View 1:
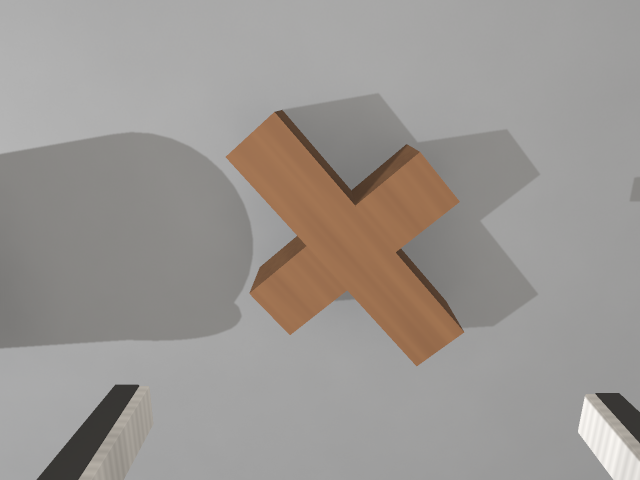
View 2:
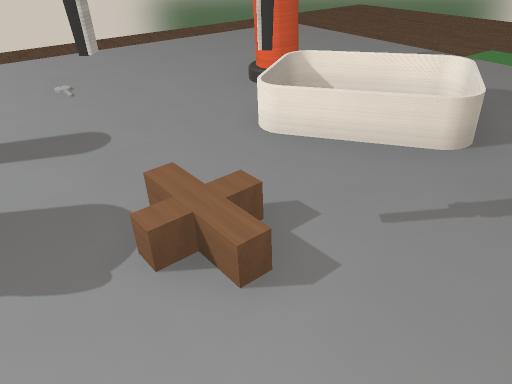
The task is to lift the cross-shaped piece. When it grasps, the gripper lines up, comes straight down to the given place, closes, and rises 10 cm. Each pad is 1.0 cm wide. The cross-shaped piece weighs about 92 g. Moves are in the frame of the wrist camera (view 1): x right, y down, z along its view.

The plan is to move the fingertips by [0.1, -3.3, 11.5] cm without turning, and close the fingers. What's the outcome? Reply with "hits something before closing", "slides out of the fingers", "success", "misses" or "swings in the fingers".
success

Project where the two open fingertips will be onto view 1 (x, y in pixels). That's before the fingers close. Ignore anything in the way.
[243, 244] and [443, 247]

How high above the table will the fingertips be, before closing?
1.0 cm

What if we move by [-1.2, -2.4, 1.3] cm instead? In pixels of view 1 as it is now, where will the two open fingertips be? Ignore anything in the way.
[119, 286] and [498, 291]

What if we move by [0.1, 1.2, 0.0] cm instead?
[158, 461] and [586, 470]

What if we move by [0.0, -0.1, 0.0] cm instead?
[151, 401] and [579, 409]

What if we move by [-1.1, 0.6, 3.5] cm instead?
[158, 384] and [474, 389]

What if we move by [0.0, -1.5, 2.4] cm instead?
[184, 316] and [529, 322]
